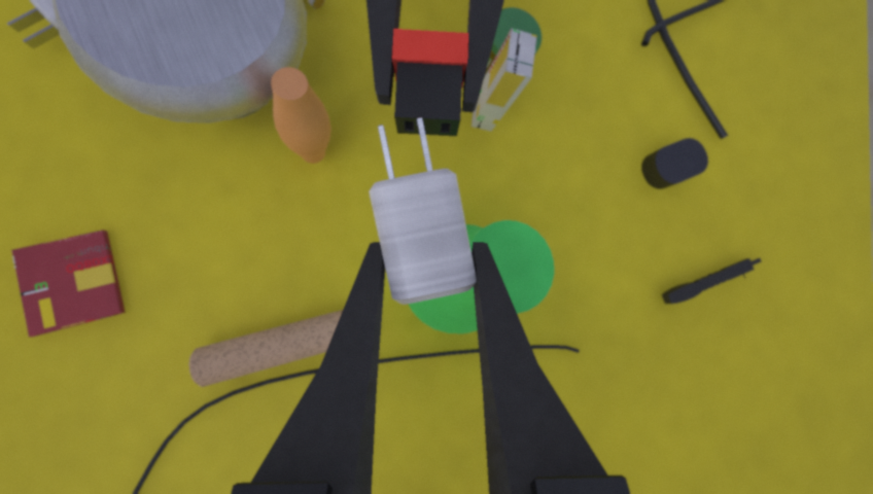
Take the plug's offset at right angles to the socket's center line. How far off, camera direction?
7 mm too close to the camera.
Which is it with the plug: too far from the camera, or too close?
Too close to the camera, 7 mm.
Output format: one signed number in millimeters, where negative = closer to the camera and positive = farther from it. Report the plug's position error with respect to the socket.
-7
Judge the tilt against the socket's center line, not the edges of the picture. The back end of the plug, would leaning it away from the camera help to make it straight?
No
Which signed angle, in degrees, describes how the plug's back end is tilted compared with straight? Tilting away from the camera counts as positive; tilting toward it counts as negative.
+10°
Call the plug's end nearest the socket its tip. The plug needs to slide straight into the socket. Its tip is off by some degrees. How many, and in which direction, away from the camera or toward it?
10 degrees, toward the camera.
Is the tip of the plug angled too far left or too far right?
Too far left
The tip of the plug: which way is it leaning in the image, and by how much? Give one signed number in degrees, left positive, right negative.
14°
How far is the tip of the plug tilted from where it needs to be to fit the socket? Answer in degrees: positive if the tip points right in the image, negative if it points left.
-14°
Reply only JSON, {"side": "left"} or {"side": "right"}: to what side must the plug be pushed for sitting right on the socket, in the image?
{"side": "right"}
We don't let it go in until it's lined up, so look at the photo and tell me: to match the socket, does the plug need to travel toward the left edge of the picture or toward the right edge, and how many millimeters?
Toward the right edge, 9 mm
